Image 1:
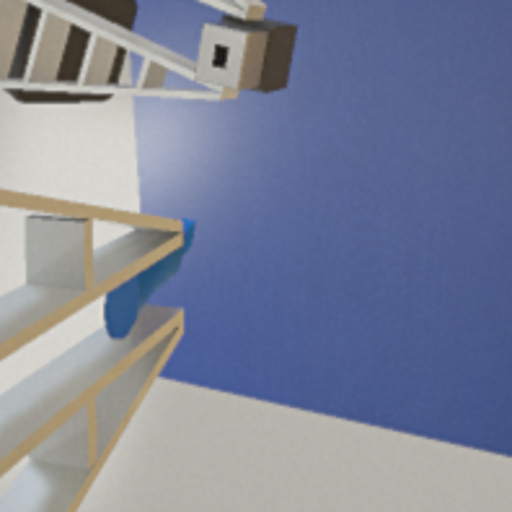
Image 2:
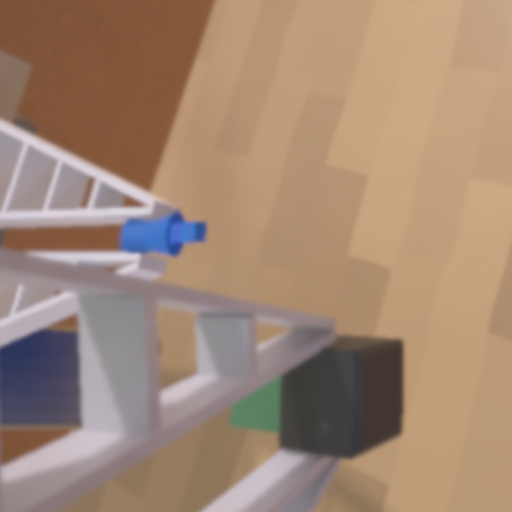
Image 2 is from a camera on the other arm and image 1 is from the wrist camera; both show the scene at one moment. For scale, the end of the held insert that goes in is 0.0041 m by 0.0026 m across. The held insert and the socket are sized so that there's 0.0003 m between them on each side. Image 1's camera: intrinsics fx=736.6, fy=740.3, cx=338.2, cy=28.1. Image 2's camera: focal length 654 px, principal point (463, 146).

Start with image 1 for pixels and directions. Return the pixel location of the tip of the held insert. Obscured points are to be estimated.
(186, 231)
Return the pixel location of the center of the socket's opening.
(220, 56)
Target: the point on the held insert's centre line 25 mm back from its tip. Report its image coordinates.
(134, 288)
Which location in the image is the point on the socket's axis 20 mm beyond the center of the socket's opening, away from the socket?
(170, 62)
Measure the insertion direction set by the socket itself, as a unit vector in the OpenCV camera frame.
[0.28, -0.02, 0.96]
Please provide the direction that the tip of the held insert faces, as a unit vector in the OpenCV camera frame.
[0.07, -0.02, 1.00]
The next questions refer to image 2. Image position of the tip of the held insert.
(200, 231)
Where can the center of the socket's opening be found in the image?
(253, 381)
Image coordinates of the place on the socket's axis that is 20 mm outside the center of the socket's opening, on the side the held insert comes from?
(167, 371)
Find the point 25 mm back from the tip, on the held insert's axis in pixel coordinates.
(140, 237)
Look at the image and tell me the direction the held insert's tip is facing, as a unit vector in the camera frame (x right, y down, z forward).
[0.79, -0.13, -0.60]
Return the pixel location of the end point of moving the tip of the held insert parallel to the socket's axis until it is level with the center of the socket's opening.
(304, 229)
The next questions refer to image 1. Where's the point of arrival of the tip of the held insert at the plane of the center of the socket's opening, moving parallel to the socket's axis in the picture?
(250, 193)
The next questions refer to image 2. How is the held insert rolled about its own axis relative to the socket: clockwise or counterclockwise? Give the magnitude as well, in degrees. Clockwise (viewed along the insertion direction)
Unclear from this view: somewhere between 5° clockwise and 25° counterclockwise. A closer look or another angle would help.
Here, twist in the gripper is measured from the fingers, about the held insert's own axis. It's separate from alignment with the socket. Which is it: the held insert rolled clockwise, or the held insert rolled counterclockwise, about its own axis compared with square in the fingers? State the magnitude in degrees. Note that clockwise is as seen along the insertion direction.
Can't tell exactly from this view: somewhere between 26° clockwise and 5° counterclockwise. I'd look again from closer, or from another side.
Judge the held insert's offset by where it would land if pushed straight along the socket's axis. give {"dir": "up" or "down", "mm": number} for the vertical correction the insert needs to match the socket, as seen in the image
{"dir": "down", "mm": 26}
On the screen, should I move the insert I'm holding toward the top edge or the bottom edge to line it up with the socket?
bottom
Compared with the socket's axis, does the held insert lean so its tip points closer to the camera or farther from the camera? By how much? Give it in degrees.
closer, 12°
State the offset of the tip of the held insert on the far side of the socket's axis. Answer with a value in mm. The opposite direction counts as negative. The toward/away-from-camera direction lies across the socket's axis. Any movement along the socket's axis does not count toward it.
9
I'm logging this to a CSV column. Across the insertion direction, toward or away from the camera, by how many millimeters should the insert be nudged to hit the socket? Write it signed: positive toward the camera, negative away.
9
